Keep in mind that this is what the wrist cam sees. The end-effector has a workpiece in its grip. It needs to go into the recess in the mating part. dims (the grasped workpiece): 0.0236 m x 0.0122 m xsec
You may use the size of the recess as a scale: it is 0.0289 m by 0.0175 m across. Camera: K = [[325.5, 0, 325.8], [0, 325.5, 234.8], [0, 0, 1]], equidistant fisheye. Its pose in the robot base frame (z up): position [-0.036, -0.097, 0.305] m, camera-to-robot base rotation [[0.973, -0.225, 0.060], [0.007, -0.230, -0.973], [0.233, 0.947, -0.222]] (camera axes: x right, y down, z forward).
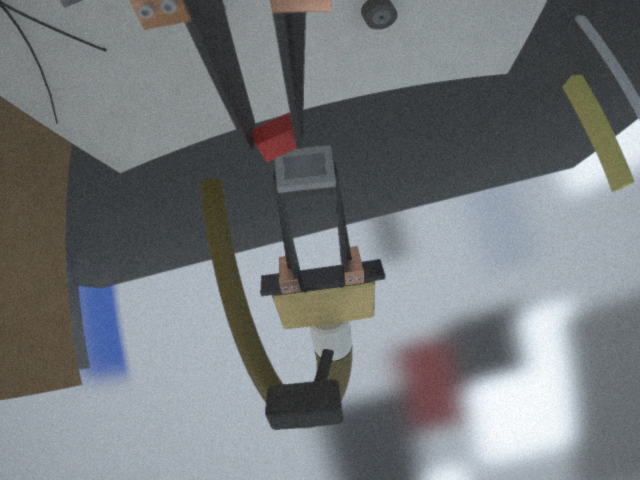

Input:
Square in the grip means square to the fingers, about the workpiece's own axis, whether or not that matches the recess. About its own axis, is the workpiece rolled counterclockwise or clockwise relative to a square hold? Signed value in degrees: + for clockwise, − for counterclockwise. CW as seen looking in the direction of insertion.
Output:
-26

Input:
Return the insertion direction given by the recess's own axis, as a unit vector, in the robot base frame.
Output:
[0.00, -1.00, 0.01]

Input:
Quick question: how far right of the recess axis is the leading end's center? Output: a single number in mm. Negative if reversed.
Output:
-12

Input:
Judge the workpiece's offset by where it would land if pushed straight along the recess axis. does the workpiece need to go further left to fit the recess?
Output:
no

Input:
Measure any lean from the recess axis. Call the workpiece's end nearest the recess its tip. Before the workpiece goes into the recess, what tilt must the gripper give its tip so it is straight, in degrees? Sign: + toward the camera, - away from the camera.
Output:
+3°

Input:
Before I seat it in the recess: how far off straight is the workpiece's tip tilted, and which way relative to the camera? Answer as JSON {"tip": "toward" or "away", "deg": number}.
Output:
{"tip": "away", "deg": 3}

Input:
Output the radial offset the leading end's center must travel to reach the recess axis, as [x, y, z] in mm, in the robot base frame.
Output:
[11.8, 0.0, 1.7]

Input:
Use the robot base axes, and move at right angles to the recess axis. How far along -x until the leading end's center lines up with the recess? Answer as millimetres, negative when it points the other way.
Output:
-12

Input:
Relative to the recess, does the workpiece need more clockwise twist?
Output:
Yes.

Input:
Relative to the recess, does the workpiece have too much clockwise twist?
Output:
No.

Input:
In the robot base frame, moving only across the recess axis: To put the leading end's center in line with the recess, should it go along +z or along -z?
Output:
+z

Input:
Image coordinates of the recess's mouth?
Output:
(304, 165)

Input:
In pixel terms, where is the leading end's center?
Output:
(281, 146)

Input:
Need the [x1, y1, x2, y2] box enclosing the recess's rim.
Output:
[282, 152, 326, 179]

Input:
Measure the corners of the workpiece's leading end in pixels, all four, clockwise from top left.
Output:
(262, 147), (295, 132), (301, 145), (268, 160)

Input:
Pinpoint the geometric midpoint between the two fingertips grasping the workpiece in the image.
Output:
(276, 140)

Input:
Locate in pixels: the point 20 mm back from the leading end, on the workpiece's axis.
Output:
(274, 131)

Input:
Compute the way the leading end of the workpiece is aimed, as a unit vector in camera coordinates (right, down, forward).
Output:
[0.09, 0.17, 0.98]

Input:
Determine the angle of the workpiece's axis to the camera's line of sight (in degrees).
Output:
28 deg

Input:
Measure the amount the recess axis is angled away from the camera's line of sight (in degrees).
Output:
26 deg

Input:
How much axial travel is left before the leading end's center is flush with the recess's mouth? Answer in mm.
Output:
30 mm

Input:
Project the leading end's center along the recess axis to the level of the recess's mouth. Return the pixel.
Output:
(287, 167)

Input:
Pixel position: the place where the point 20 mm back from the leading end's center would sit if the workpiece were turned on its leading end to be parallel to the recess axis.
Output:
(277, 128)
